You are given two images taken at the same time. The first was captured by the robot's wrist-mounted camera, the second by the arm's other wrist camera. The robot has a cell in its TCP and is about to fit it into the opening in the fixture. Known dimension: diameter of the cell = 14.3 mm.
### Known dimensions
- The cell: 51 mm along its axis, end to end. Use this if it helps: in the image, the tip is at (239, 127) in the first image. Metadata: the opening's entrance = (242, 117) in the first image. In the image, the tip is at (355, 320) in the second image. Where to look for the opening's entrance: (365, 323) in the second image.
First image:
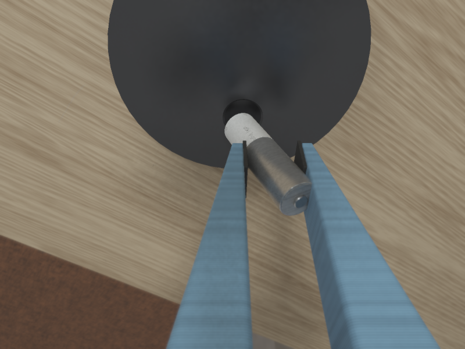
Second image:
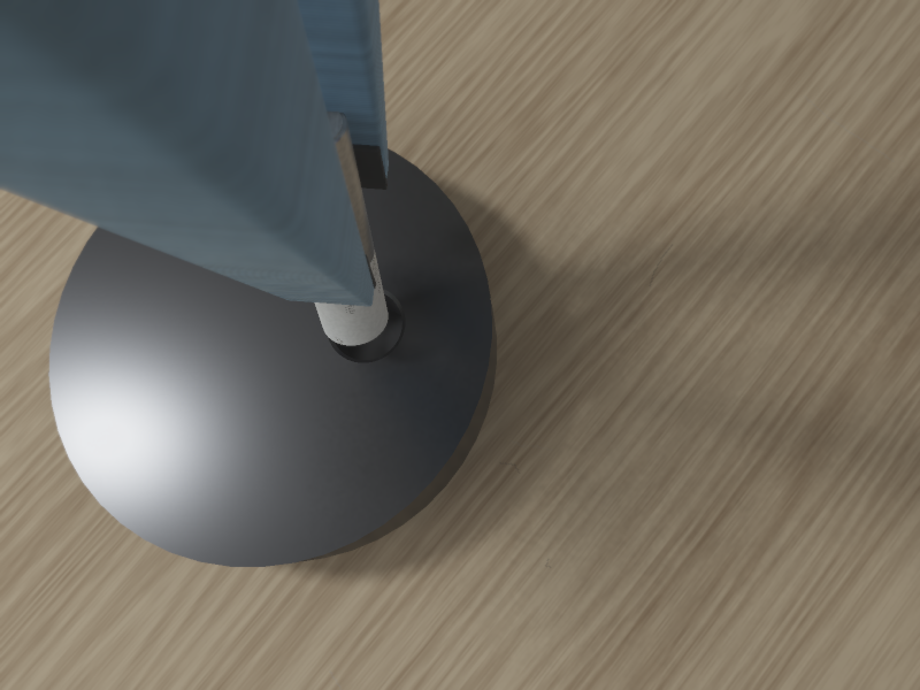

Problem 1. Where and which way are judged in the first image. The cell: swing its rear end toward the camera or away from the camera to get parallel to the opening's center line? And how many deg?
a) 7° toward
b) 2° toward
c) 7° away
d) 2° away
b
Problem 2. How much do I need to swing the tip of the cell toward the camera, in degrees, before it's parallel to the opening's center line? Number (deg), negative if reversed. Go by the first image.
-2
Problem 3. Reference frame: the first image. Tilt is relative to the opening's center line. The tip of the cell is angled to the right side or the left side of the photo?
It is angled to the left side.
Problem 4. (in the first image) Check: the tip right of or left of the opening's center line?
Left
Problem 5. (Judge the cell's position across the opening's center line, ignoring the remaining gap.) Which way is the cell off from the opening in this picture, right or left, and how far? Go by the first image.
Left, 1.7 mm
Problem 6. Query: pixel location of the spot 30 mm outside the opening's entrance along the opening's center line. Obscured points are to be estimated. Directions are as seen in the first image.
(245, 155)
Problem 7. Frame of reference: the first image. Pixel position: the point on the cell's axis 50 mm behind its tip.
(299, 200)
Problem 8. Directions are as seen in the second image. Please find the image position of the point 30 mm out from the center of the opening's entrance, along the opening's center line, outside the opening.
(329, 279)
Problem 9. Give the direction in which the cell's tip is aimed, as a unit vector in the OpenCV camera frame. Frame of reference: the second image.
[0.06, 0.60, 0.80]
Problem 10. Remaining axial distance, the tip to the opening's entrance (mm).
8.9 mm
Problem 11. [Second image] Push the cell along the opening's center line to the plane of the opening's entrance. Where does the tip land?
(364, 331)
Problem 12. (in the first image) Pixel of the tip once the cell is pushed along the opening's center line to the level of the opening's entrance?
(239, 117)
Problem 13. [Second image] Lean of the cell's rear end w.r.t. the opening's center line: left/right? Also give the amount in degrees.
Right, 2°
